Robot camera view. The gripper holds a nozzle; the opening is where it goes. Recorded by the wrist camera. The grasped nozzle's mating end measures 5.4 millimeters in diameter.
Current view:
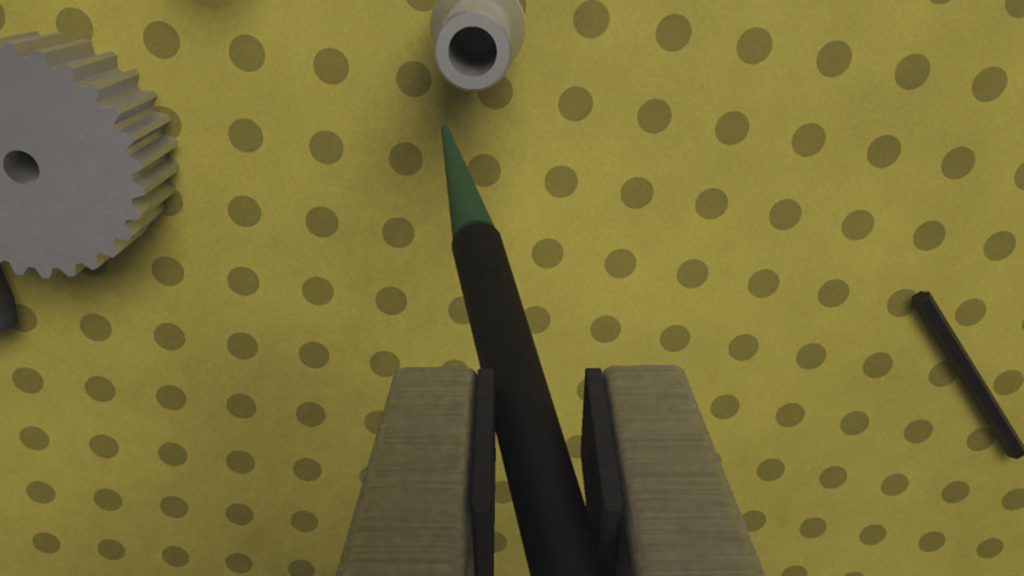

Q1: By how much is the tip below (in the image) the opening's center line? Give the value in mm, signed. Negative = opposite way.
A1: +10.0

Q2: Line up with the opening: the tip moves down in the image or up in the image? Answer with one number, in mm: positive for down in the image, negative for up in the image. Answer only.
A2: -10.0

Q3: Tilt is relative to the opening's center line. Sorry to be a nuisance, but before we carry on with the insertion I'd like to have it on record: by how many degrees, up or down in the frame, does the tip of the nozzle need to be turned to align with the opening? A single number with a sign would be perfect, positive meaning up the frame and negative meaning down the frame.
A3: -20°

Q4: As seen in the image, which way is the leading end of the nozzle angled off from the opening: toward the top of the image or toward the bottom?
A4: top

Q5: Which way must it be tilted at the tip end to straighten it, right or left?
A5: right

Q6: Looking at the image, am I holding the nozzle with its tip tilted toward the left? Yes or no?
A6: Yes
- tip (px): (444, 127)
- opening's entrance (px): (472, 51)
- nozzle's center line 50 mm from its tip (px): (522, 407)
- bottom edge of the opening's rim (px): (473, 76)
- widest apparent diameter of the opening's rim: 51 px
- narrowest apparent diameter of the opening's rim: 48 px
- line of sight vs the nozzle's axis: 33 degrees
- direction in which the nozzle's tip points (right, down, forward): [-0.21, -0.69, 0.70]

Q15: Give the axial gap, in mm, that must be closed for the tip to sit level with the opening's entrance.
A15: Can't tell exactly from nearly end-on: roughly 0 to 12 mm. A look from the side would settle it.
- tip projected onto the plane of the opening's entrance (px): (445, 125)
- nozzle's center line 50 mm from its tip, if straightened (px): (408, 260)
